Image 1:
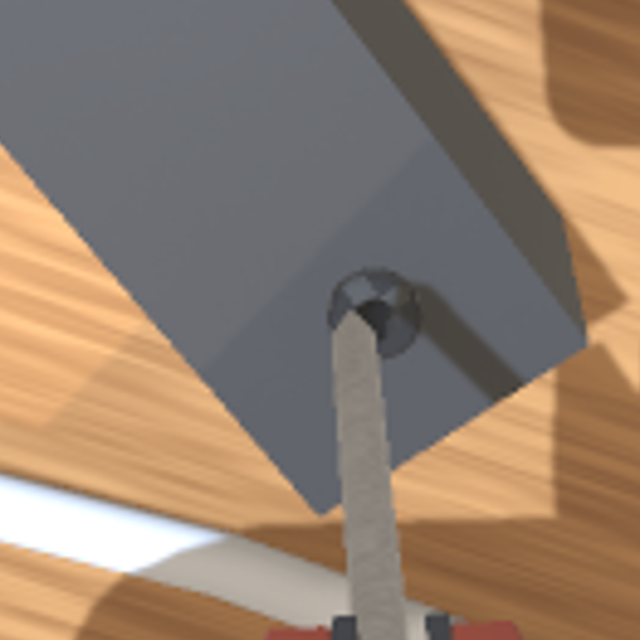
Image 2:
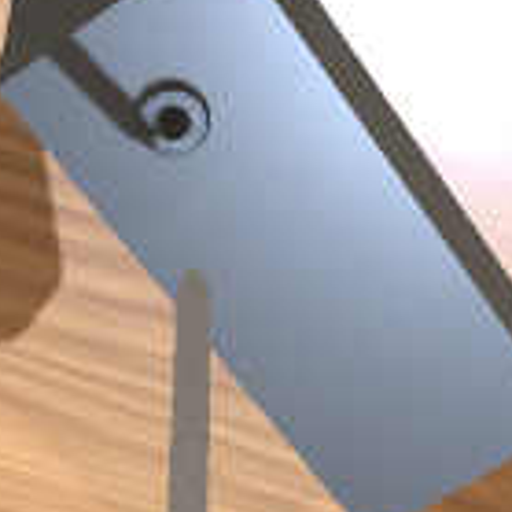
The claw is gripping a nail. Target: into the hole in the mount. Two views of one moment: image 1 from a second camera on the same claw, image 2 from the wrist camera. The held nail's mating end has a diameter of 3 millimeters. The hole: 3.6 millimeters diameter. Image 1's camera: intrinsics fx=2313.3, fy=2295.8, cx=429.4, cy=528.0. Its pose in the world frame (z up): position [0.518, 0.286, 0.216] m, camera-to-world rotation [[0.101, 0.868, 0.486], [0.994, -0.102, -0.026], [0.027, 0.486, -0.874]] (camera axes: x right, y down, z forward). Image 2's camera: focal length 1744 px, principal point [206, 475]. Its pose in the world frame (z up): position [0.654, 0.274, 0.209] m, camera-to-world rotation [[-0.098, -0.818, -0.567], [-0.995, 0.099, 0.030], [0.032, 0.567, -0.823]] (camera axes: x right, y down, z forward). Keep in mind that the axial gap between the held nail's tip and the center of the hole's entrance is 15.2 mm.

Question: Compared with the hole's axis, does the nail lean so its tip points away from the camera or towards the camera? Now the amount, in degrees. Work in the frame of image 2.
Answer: 0°
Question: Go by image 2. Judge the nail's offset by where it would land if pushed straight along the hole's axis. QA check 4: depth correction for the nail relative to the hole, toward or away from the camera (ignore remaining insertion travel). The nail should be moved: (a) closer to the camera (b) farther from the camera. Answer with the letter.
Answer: a
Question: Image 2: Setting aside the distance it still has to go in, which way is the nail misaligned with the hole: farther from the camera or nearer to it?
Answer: Farther
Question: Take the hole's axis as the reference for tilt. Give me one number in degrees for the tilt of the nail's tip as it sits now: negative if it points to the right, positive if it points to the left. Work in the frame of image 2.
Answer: -2°
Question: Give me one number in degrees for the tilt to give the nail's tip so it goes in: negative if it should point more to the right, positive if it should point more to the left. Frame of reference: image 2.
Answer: +2°
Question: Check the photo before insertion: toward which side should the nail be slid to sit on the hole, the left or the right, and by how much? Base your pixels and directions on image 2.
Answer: The left, 1.3 mm
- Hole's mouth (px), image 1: [374, 320]
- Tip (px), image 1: [351, 314]
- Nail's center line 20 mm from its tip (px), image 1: [363, 445]
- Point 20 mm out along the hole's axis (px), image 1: [376, 439]
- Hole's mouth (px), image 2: [172, 123]
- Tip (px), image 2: [194, 266]
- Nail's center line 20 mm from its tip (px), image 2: [191, 384]
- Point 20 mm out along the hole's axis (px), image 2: [176, 217]
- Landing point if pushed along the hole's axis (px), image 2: [190, 193]
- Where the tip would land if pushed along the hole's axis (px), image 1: [351, 231]
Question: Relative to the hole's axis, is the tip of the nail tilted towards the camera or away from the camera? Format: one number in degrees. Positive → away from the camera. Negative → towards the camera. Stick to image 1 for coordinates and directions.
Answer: 0
